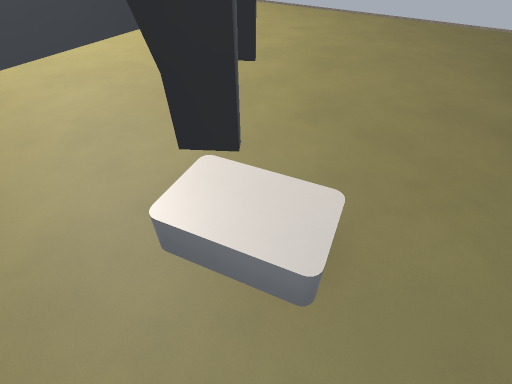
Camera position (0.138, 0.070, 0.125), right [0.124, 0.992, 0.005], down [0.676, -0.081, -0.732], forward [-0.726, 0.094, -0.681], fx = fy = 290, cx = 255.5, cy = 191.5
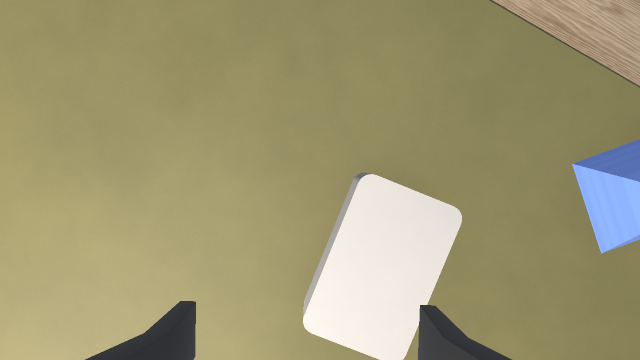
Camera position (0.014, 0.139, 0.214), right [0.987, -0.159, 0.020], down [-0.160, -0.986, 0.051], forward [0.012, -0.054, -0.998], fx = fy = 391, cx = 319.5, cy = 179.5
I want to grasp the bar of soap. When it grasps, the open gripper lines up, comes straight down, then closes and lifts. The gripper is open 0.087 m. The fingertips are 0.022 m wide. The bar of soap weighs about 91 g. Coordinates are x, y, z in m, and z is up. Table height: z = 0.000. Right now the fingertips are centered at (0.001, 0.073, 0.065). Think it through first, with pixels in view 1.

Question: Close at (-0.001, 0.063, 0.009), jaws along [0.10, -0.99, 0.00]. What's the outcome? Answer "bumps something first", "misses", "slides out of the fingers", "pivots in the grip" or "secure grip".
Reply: Open fingertips: (143, 187) and (283, 168)
Their height above the table: 0.009 m
Way in: clear.
The fingers overlap it by 0.016 m from their tips.
They meet a corner or a slope.
That's too steep for friction to hold.
Answer: slides out of the fingers
